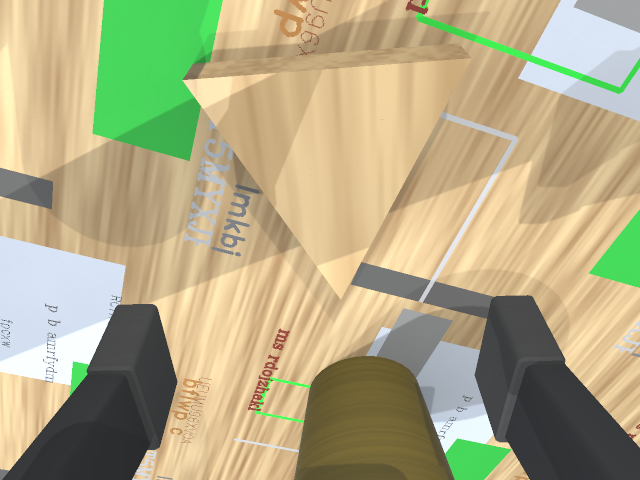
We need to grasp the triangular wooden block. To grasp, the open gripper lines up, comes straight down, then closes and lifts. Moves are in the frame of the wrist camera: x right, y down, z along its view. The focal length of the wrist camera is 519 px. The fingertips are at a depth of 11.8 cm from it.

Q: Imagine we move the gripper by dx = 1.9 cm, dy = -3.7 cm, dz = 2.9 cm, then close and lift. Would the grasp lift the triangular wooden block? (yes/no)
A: no

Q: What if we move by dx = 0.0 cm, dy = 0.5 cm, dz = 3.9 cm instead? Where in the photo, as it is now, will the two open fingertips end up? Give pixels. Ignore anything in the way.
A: (206, 336) and (441, 331)

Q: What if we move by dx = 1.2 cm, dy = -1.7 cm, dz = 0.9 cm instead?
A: (227, 268) and (519, 261)
